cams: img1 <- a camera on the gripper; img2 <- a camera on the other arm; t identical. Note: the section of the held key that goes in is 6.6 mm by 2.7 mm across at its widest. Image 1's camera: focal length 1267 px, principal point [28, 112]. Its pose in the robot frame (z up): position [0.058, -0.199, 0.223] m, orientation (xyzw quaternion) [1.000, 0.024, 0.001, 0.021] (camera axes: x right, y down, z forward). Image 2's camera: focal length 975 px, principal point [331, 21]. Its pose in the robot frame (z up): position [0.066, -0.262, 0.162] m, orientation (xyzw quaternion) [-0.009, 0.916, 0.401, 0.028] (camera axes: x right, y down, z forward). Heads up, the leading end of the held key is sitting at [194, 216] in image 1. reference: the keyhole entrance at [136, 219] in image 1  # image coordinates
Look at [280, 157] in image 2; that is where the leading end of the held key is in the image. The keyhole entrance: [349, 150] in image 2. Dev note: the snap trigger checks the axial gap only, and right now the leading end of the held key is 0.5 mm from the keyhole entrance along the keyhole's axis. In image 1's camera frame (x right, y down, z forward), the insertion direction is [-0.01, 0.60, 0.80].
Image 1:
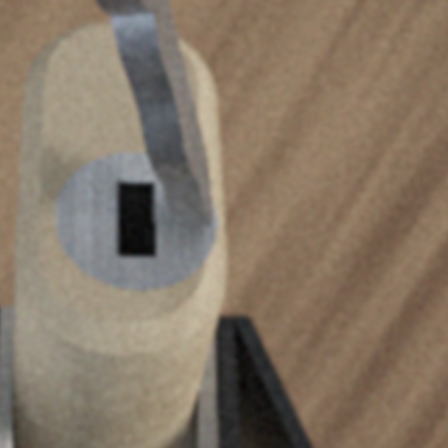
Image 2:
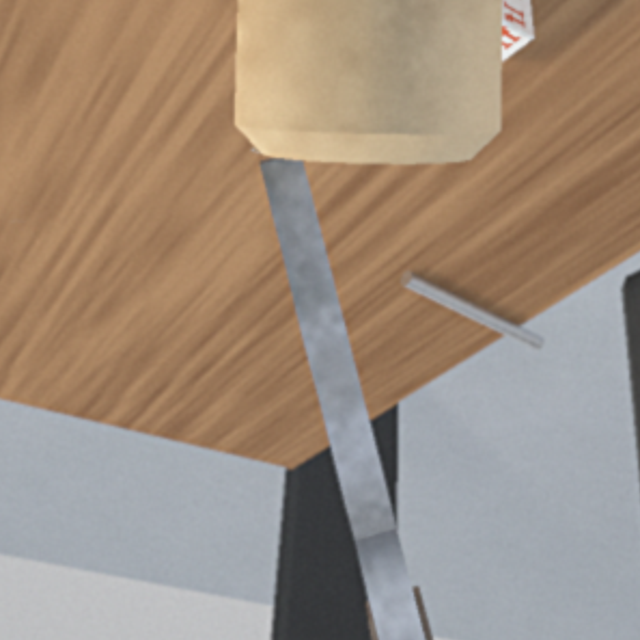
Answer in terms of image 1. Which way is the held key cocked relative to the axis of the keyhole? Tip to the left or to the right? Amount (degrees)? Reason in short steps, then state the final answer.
Tip at [194, 216]
20 mm back along its center line: [145, 42]
If it were straight, that would be at [230, 49]
The difference has a component of 84.7 px to the left
At about 15.56 px/mm, that's 84.7 / 15.56 = 5.4 mm
Its back end leans asin(5.4 / 20) = 16° that way, so its tip points to the right
Final answer: 16° right
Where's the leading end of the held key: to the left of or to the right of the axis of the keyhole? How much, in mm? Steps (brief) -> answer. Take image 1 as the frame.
Tip at [194, 216], keyhole at [136, 219]
Gap along the axis ≈ 0.5 mm
Pushed straight in, it lands at [194, 220]
Its miss has a component of 57.1 px to the right
Scale that way ≈ 13.06 px/mm
Offset = 57.1 / 13.06 = 4.4 mm
Final answer: 4.4 mm right
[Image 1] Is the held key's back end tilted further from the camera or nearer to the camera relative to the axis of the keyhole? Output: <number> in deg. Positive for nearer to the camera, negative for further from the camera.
0
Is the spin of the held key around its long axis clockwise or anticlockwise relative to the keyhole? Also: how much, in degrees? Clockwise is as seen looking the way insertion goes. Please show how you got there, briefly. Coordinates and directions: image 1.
Across its tip, its midline runs from [177, 217] to [212, 216]
Matched to the keyhole, that would run from [177, 218] to [212, 214]
So it's rolled about 5° clockwise
Final answer: 5° clockwise
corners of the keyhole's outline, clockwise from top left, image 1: [116, 181], [155, 182], [156, 258], [116, 257]
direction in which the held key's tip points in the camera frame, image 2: [-0.25, -0.97, 0.02]
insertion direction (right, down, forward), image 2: [0.02, -1.00, 0.05]
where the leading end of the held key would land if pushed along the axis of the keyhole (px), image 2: [280, 148]
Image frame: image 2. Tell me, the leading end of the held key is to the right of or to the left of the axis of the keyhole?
left
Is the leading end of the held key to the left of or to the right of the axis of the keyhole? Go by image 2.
left
